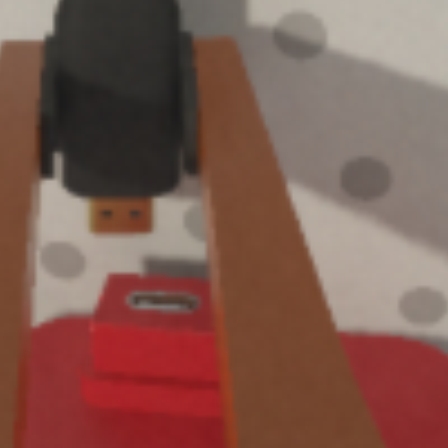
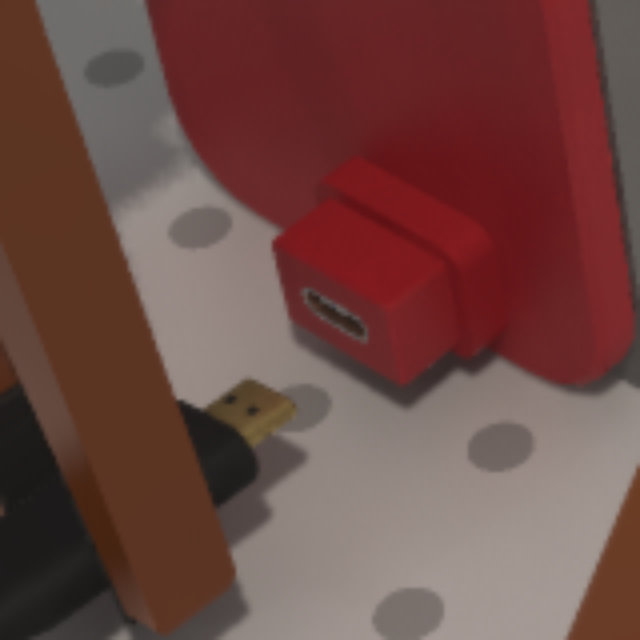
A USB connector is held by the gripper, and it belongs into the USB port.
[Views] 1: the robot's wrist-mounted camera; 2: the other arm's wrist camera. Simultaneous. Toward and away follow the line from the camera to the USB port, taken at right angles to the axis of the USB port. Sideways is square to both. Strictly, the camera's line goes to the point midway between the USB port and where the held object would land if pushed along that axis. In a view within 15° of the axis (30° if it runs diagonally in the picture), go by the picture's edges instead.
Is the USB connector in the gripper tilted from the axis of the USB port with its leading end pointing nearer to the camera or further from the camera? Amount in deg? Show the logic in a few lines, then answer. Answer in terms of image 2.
If it were straight, the USB connector would be seen about 67° from end-on
It's seen about 69° from end-on
Its tail end leans 69 - 67 = 2° further from the camera, so its leading end points nearer to the camera
Answer: nearer, 2°
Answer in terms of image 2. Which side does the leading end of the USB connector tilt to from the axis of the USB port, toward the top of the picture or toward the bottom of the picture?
down
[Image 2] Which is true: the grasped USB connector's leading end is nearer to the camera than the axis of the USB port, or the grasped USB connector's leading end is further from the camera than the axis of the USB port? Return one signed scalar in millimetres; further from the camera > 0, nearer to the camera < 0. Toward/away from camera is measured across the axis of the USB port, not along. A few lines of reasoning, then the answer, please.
Image 2: leading end at (272, 395), USB port at (335, 314)
Image 1: leading end at (121, 229), USB port at (163, 301)
Let g be the gap along the axis, d the offset away from image 2's camera, and s the offset downward in image 2
s ≈ 2.5 mm
In image 2 it looks 9.4 mm out along the axis: 0.91 g + 0.42 d = 9.4
In image 1 it looks -4.7 mm across the axis (right is positive): 0.82 d - 0.58 s = -4.7
Solving: g = 12.2 mm, d = -4.0 mm
Answer: -4.0
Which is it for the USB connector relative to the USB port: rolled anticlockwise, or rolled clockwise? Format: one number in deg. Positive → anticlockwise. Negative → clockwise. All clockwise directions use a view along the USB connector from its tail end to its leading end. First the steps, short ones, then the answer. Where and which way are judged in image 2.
Across its leading end, its midline runs from (268, 385) to (276, 405)
Matched to the USB port, that would run from (270, 386) to (275, 404)
So it's rolled about 13° anticlockwise
Answer: 13
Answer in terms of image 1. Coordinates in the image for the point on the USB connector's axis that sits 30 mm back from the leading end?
(117, 19)
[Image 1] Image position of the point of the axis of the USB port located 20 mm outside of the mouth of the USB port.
(155, 175)
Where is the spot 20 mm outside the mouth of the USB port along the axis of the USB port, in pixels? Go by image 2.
(182, 433)
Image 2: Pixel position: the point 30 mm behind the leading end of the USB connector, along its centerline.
(14, 580)
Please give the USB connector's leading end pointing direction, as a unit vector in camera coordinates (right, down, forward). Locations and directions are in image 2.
[0.64, -0.48, 0.60]
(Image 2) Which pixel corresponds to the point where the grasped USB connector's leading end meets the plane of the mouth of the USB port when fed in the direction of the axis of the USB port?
(364, 324)
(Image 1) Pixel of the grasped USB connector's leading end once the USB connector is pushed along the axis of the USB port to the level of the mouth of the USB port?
(127, 304)
